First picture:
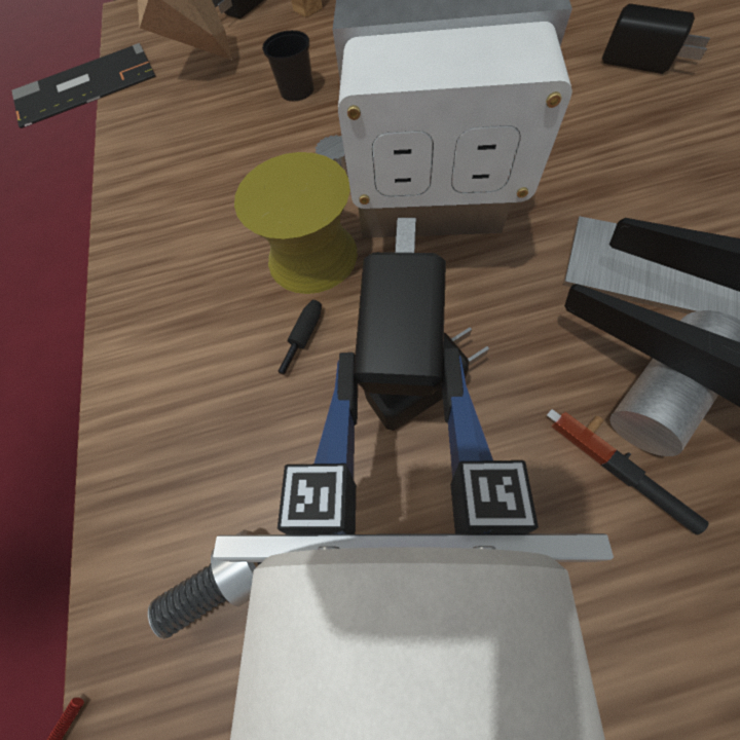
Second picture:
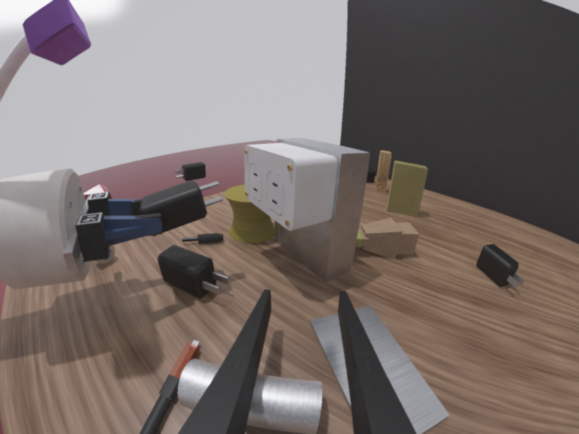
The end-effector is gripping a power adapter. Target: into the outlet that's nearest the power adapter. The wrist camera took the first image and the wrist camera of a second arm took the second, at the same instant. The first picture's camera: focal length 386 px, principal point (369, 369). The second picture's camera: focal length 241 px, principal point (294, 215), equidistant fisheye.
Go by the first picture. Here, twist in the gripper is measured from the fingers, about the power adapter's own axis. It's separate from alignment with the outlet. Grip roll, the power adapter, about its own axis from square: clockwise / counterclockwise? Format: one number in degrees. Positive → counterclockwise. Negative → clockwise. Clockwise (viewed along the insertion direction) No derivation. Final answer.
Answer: 1
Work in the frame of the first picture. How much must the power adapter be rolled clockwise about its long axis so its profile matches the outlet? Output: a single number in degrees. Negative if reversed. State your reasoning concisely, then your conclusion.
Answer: Across its tip, its midline runs from (398, 229) to (415, 229)
Matched to the outlet, that would run from (398, 229) to (415, 229)
So it's rolled about 0°
Final answer: 0
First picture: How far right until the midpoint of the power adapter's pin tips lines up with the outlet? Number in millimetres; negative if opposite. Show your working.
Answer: Tip at (406, 229), outlet at (402, 166)
Gap along the axis ≈ 30.1 mm
Pushed straight in, it lands at (406, 171)
Its miss has a component of 3.6 px right
Scale that way ≈ 2.53 px/mm
Offset = 3.6 / 2.53 = 1.4 mm
Final answer: -1.4
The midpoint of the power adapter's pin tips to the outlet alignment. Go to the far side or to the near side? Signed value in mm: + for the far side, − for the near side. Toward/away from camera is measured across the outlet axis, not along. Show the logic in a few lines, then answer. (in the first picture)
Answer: The first picture: tip at (406, 229), outlet at (402, 166)
The second picture: tip at (220, 191), outlet at (255, 182)
Let g be the gap along the axis, d the offset away from the first picture's camera, and s the offset to the right in the first picture
s ≈ 1.4 mm
In the first picture it looks 20.5 mm out along the axis: 0.63 g + 0.78 d - 0.01 s = 20.5
In the second picture it looks 27.2 mm out along the axis: 0.91 g + 0.13 d - 0.39 s = 27.2
Solving: g = 30.2 mm, d = 1.9 mm
Final answer: -1.9
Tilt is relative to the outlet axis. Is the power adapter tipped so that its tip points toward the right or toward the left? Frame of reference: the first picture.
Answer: Its tip points toward the right.
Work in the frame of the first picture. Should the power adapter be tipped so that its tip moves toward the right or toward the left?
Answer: Its tip should move toward the left.
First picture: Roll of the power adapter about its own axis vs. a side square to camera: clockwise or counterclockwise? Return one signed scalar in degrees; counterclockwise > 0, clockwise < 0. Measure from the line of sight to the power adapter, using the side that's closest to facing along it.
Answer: 2
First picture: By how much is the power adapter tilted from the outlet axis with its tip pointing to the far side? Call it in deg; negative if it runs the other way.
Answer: -10
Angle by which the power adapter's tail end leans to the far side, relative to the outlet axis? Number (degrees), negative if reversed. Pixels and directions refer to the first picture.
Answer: 10
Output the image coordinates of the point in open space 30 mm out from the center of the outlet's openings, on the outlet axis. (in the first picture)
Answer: (402, 224)
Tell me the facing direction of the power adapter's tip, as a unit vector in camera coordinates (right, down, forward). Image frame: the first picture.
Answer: [0.07, -0.97, 0.24]
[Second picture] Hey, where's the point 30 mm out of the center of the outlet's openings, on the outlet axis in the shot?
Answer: (219, 187)
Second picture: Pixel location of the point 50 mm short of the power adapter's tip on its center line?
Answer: (157, 212)
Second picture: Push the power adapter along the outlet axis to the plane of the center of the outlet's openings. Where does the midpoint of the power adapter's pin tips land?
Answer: (256, 185)
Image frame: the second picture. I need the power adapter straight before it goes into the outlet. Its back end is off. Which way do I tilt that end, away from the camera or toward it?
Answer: Toward the camera.
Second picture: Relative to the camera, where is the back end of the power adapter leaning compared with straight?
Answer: Away from the camera
